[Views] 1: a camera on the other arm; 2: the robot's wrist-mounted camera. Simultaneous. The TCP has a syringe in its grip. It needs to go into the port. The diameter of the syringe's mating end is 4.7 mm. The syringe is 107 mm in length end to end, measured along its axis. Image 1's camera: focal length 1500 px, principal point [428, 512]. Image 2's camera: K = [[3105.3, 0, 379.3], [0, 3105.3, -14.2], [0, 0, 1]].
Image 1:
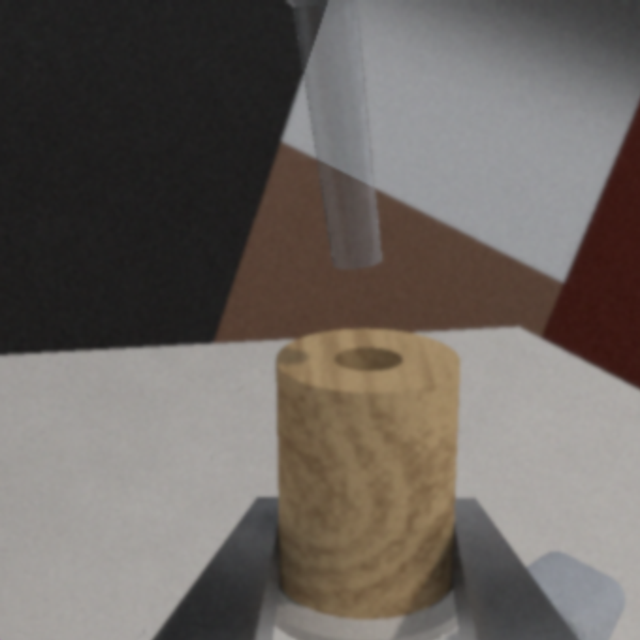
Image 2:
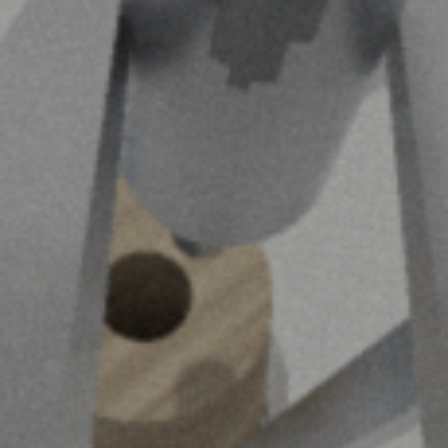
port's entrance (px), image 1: [368, 359]
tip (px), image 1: [357, 262]
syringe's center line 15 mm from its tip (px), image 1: [332, 64]
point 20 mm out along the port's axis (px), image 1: [371, 113]
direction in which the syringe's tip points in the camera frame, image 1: [0.10, 0.90, 0.42]
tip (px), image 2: [202, 227]
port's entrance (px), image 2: [144, 296]
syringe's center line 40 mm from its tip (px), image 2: [251, 47]
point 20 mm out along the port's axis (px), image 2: [138, 185]
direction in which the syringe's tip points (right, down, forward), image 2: [-0.11, 0.27, 0.96]
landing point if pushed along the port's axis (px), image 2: [202, 276]
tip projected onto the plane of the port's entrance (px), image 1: [356, 373]
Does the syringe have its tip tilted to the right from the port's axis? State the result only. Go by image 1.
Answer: yes
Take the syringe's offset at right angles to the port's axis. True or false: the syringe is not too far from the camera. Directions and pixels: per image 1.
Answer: True
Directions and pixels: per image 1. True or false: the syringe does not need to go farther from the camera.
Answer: False
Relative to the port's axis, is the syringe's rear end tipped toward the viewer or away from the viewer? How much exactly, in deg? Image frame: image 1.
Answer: away, 1°
